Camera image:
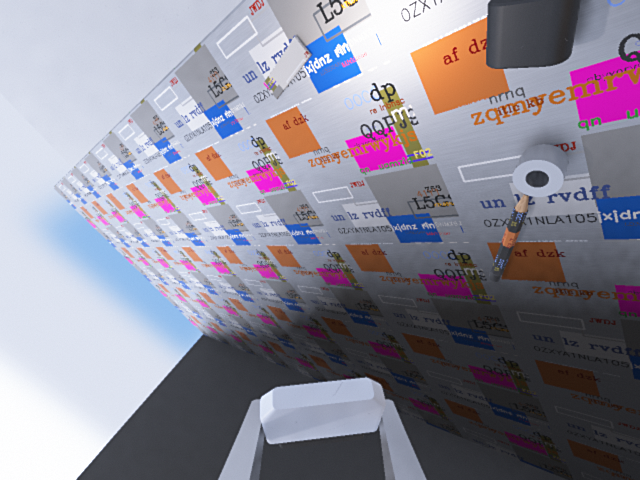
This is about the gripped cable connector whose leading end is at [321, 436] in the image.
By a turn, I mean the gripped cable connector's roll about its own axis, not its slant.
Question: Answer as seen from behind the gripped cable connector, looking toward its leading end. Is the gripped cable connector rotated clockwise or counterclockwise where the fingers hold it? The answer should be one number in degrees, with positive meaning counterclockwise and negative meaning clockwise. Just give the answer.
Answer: 6.5

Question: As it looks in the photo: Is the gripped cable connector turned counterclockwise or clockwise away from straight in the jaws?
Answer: Counterclockwise

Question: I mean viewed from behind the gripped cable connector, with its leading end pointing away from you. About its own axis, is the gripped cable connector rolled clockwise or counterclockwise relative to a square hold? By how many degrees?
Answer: Counterclockwise, 6.5°

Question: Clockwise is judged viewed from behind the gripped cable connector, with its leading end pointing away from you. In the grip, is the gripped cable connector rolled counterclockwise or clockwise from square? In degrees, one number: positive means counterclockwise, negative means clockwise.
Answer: 6.5
